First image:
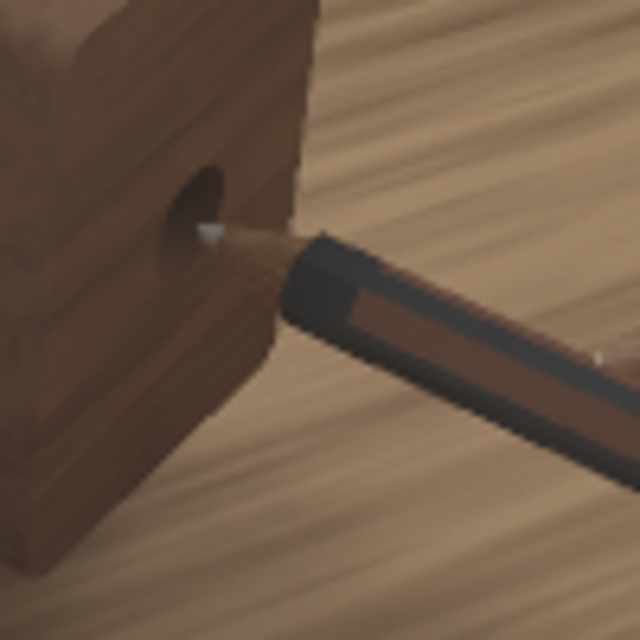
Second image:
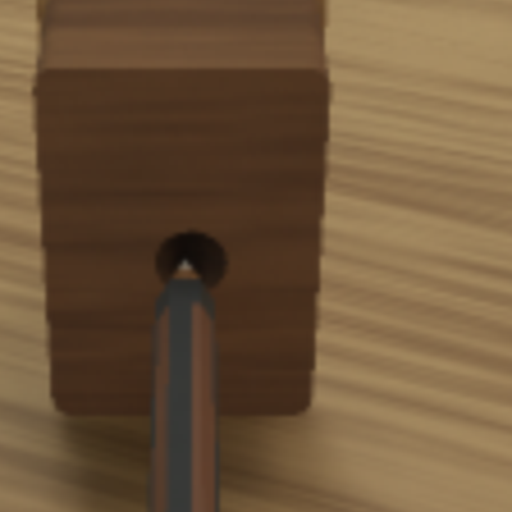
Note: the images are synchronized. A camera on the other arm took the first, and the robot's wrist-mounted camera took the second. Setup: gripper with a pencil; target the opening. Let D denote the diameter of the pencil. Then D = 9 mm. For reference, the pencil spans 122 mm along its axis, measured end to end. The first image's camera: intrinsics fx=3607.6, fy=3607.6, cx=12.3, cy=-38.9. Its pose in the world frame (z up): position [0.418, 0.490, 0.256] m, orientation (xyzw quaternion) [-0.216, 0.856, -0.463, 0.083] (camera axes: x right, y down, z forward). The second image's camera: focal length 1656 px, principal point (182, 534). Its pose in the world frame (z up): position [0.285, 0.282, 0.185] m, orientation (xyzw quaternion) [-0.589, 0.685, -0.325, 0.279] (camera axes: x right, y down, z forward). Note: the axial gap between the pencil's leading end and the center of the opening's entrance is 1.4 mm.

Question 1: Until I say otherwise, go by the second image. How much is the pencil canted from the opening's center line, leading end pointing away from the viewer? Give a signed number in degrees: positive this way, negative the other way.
0.0
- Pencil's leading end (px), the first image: (197, 228)
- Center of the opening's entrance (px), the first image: (190, 222)
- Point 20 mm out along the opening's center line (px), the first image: (380, 311)
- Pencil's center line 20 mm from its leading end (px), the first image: (388, 318)
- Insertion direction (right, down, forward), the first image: [-0.82, -0.36, 0.45]
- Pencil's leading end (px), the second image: (185, 264)
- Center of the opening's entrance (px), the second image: (191, 263)
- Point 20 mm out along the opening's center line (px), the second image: (191, 332)
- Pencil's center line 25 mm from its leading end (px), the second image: (184, 352)
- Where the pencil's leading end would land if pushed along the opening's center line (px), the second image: (185, 260)
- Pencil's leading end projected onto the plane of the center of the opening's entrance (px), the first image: (184, 222)
